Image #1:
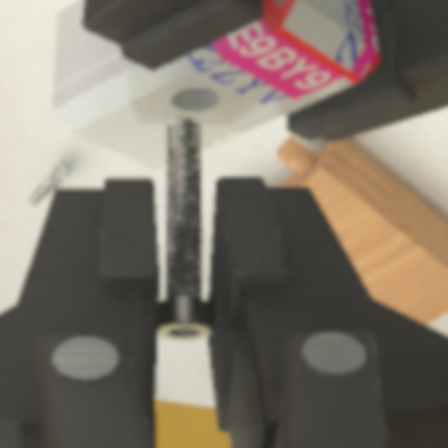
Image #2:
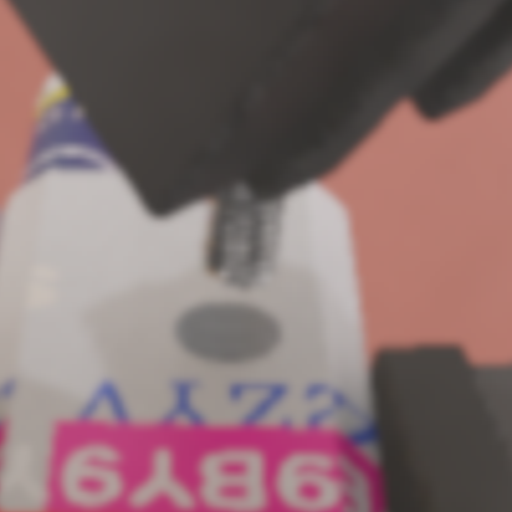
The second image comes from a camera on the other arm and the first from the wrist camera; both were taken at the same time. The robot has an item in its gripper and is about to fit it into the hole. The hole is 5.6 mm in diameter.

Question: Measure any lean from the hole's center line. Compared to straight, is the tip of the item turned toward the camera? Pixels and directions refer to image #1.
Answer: No
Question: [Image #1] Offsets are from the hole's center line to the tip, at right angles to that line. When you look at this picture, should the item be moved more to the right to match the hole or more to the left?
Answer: right
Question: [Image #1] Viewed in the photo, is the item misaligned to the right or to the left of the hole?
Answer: Left
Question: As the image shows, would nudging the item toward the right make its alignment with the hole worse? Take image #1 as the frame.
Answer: No
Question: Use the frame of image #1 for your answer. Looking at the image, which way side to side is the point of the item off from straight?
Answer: Right
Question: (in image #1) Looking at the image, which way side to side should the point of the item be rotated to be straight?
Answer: Left
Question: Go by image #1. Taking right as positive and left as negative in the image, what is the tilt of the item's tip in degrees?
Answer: 2°
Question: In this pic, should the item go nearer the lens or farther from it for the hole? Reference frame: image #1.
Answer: Nearer
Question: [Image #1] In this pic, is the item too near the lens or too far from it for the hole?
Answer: Too far
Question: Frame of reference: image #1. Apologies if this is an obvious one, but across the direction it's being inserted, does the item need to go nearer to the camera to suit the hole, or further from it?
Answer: nearer
